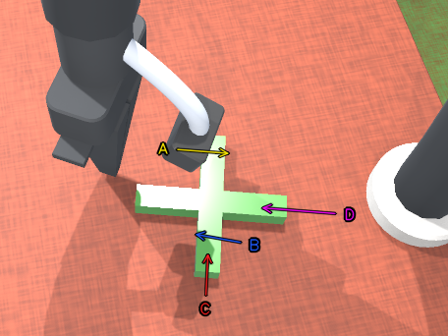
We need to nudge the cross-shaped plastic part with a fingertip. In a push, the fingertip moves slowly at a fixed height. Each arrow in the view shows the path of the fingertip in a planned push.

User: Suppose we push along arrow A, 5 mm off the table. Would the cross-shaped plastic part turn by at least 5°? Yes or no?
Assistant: Yes
